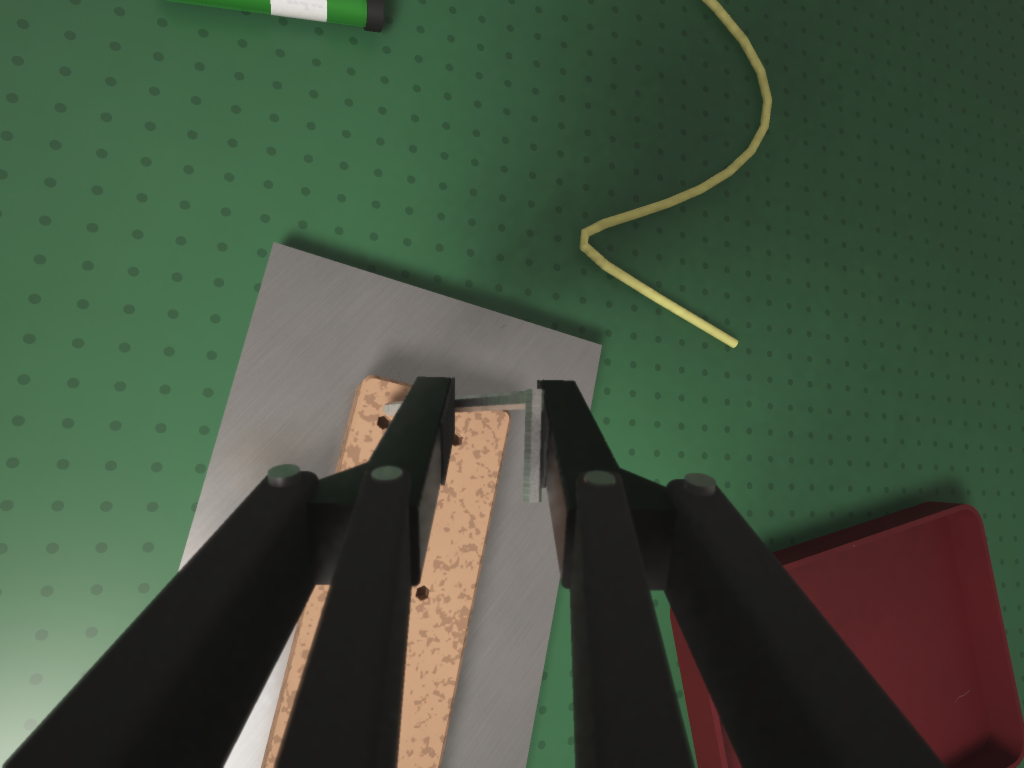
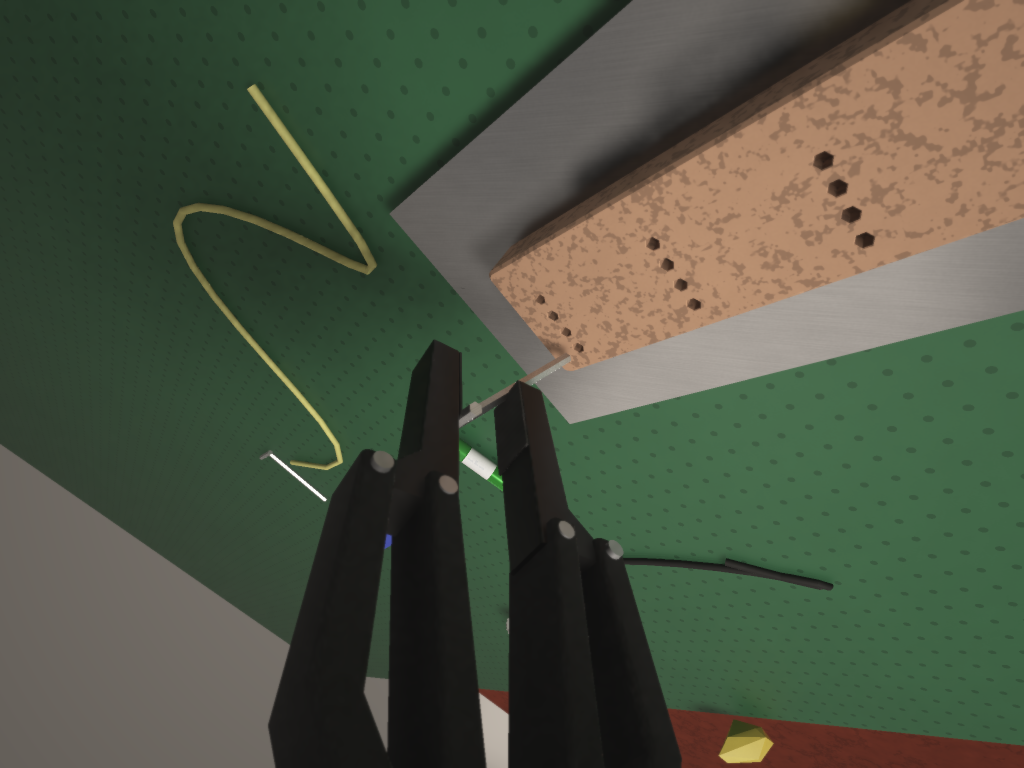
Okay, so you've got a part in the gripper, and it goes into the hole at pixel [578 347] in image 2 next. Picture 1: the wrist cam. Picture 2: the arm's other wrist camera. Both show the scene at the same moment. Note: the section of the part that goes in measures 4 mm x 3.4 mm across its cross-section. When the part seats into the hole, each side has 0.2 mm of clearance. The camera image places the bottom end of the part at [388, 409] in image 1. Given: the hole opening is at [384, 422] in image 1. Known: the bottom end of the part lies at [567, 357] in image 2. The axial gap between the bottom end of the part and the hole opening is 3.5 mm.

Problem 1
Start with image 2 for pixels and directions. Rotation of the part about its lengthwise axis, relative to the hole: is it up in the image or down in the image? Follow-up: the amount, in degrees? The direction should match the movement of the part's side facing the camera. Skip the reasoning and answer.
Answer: Up, 11 deg
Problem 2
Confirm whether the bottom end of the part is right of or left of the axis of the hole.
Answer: Left
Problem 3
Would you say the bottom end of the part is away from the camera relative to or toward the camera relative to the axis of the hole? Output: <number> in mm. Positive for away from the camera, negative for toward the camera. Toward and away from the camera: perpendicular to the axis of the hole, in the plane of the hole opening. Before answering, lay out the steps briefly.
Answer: Tip at [567, 357], hole at [578, 347]
Gap along the axis ≈ 3.5 mm
Pushed straight in, it lands at [571, 351]
Its miss has a component of 6.4 px away from the camera
Scale that way ≈ 1.97 px/mm
Offset = 6.4 / 1.97 = 3.2 mm
Answer: 3.2
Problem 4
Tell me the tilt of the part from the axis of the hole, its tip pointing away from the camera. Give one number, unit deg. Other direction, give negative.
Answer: 8
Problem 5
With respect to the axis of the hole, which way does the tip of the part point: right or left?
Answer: Right
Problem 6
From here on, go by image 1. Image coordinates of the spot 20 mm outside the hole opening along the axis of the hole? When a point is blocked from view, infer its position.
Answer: [395, 418]
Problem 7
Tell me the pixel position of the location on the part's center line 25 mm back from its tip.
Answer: [437, 405]
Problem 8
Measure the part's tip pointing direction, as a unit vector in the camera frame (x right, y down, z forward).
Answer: [-0.66, 0.05, 0.75]
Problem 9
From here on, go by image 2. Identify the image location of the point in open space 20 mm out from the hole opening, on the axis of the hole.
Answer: [555, 386]
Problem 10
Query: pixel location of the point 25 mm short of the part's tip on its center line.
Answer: [521, 385]
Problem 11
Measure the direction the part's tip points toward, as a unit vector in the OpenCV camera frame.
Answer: [0.66, -0.40, 0.64]
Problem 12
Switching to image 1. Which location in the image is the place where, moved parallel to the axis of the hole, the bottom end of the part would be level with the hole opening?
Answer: [386, 409]
